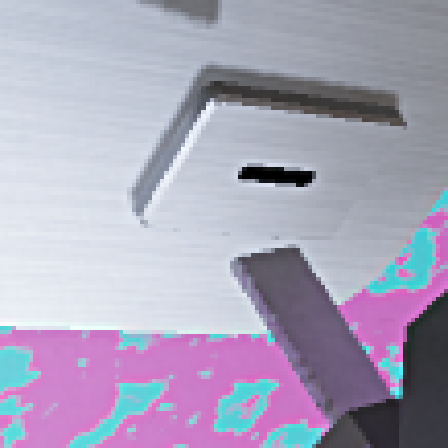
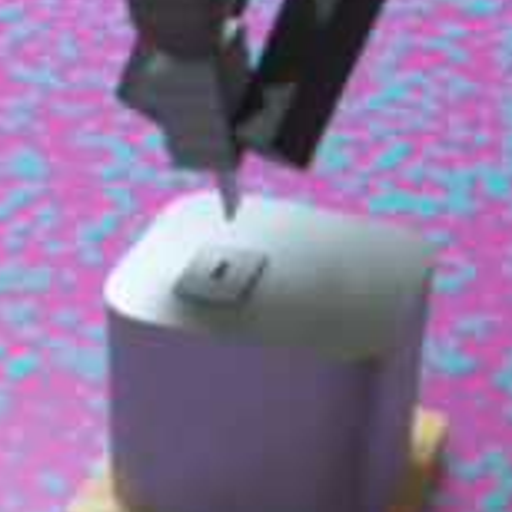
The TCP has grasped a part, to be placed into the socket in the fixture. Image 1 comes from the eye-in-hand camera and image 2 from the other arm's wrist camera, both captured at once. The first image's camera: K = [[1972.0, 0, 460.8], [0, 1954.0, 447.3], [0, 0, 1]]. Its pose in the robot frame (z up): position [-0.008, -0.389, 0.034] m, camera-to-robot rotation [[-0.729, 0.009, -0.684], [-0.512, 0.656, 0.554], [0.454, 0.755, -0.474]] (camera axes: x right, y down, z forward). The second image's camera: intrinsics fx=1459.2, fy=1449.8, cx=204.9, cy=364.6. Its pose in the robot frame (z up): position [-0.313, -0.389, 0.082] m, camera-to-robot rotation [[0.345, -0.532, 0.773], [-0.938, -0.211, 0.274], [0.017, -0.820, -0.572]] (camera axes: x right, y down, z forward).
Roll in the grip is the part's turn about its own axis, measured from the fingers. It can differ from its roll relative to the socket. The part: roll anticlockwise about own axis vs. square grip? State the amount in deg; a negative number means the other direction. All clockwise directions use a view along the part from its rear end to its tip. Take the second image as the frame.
18
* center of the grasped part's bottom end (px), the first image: (263, 255)
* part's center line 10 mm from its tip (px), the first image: (337, 372)
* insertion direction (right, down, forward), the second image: [-0.02, 0.82, 0.57]
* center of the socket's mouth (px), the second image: (220, 269)
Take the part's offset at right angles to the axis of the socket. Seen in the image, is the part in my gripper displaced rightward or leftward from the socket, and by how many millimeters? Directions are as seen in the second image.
Rightward, 2.1 mm
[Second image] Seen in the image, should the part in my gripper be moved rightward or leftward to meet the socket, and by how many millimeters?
Leftward, 2.1 mm
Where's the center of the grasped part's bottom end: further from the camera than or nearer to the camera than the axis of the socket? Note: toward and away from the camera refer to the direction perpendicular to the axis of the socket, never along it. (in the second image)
further
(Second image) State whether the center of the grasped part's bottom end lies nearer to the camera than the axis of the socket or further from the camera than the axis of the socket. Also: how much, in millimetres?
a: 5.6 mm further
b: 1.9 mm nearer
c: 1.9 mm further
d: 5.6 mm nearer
a
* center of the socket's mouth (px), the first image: (277, 175)
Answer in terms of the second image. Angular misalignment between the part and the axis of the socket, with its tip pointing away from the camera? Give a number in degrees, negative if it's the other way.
10
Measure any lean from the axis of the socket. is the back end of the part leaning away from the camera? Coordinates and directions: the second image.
no
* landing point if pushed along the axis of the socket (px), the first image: (211, 166)
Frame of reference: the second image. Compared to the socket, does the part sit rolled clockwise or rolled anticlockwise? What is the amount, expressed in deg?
1 degree anticlockwise
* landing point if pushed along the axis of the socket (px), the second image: (232, 253)
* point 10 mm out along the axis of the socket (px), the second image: (221, 221)
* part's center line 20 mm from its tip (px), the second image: (212, 121)
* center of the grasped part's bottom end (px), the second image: (234, 211)
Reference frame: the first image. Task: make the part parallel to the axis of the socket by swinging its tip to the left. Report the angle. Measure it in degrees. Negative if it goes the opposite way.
-2
